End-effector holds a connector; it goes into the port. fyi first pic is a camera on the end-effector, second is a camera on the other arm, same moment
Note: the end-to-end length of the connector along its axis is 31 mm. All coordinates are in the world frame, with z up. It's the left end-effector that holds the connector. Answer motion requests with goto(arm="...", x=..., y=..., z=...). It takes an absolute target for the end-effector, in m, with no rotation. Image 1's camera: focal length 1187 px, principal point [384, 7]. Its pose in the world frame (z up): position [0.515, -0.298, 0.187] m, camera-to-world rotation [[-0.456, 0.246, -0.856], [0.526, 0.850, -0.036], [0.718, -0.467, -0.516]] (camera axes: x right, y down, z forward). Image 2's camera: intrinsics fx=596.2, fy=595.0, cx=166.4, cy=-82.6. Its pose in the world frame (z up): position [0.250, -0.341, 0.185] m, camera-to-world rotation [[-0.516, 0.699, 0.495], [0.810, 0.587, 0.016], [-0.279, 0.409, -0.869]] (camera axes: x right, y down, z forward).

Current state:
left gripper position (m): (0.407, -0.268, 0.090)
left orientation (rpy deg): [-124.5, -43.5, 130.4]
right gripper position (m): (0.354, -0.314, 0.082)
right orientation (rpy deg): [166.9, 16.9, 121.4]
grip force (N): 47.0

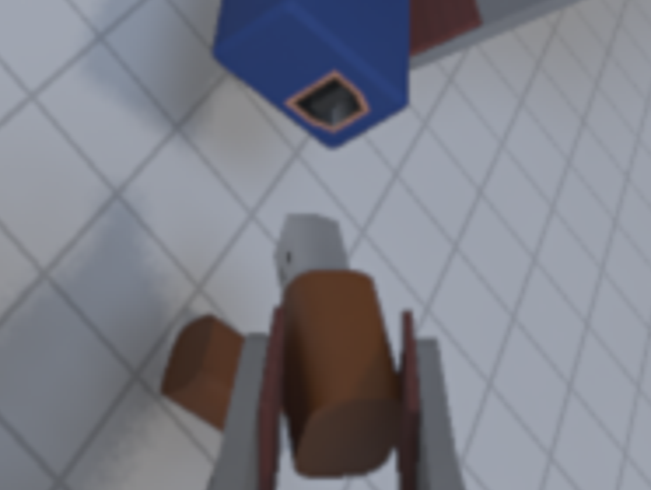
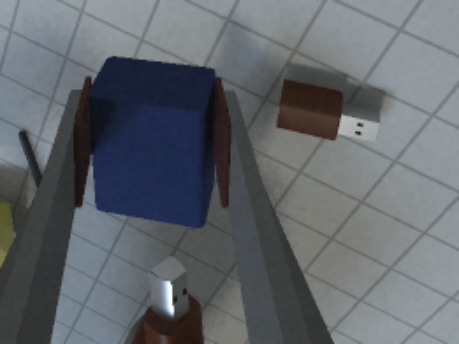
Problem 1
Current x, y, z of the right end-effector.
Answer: (0.354, -0.314, 0.082)
